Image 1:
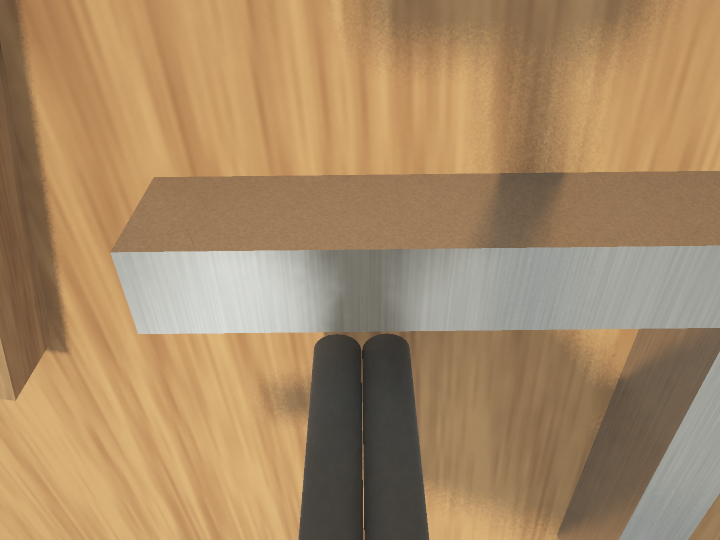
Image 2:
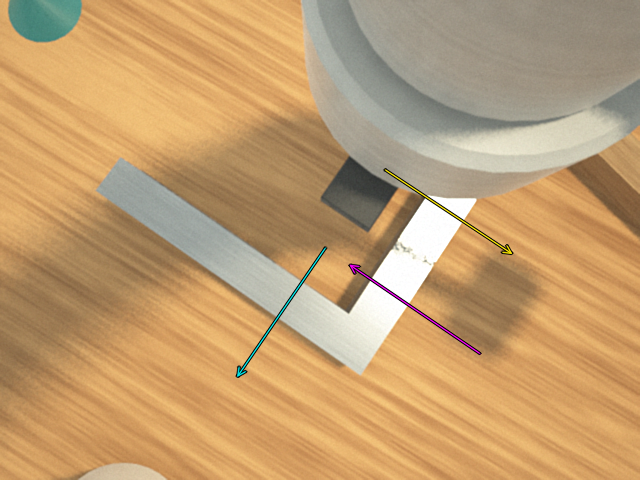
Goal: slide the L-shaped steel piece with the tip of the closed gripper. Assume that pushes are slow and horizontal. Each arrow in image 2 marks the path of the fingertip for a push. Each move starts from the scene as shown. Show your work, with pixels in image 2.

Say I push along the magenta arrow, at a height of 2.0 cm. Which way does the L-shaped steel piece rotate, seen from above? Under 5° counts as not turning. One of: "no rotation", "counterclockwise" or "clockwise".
Center of mass: (323, 248)
Path: (479, 353) to (350, 265)
The line of the push goes through the center of mass.
That leaves almost no lever to turn it.
Answer: no rotation

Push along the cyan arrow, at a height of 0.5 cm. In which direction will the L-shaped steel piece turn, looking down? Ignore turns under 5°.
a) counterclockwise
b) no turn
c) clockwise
Center of mass: (323, 248)
Path: (325, 248) to (237, 375)
Looking along the push, its line passes 0.1 cm left of the center of mass.
That leaves almost no lever to turn it.
Answer: b
